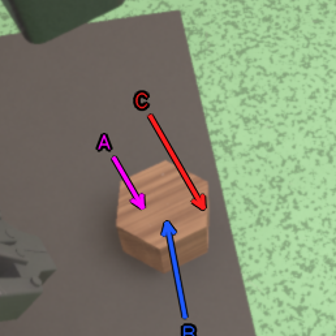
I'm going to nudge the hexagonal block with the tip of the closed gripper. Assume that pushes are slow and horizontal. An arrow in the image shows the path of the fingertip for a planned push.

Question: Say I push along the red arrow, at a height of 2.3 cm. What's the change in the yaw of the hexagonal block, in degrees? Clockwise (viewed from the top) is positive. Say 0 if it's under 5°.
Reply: 49

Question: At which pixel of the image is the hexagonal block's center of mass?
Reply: (164, 217)

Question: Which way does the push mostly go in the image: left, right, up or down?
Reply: down
